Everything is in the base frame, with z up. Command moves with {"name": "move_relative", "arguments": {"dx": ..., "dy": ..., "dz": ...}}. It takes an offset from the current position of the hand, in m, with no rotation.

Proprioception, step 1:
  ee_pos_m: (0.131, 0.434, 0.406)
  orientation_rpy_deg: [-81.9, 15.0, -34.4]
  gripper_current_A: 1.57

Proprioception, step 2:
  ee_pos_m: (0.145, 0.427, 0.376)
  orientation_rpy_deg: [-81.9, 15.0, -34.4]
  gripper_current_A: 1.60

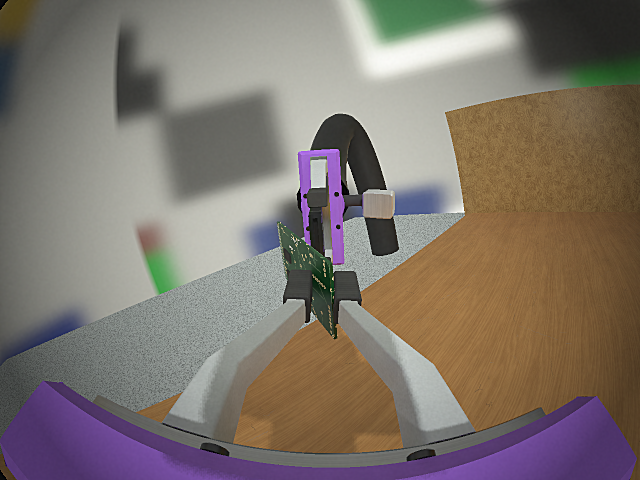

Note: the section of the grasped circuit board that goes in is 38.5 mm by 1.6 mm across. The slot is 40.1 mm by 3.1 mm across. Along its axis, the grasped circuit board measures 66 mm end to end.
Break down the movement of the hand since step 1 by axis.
(0.014, -0.007, -0.030)
